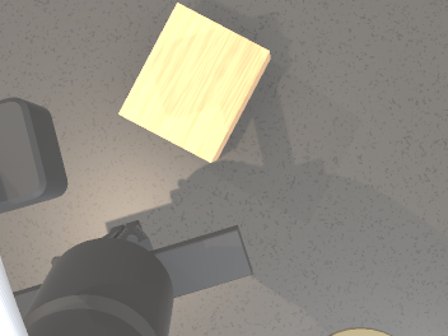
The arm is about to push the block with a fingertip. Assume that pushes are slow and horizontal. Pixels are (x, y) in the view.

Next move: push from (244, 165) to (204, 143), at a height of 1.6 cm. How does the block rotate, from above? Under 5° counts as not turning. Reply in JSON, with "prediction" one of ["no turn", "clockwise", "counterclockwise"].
{"prediction": "clockwise"}

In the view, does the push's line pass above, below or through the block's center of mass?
Below it

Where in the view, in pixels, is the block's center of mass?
(198, 85)

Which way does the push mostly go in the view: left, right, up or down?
left
